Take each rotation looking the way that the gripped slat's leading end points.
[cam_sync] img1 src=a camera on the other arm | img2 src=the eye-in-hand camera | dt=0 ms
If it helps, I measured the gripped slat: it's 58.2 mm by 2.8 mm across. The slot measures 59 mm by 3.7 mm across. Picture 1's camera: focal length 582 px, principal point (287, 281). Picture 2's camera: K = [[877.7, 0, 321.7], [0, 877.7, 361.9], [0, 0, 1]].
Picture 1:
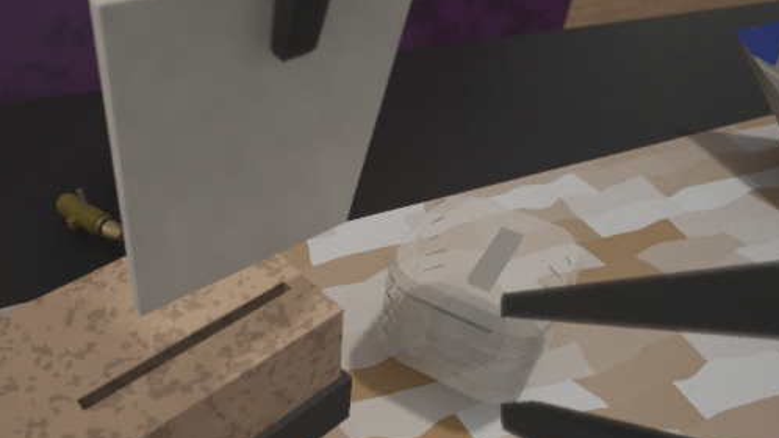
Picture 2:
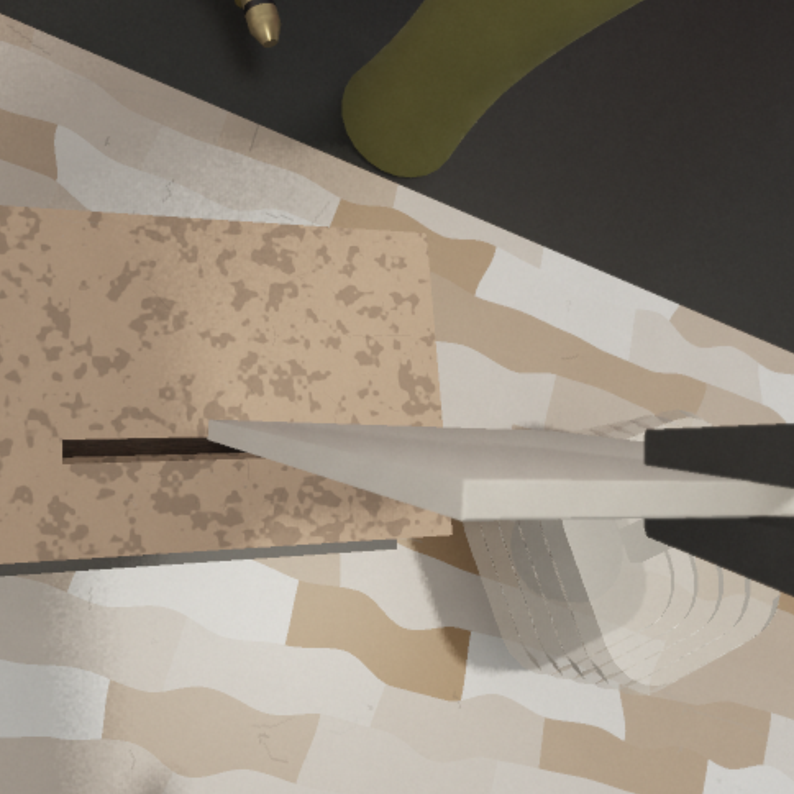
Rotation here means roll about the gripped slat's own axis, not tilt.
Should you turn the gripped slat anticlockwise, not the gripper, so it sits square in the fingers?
yes

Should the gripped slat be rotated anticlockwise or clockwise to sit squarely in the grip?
anticlockwise
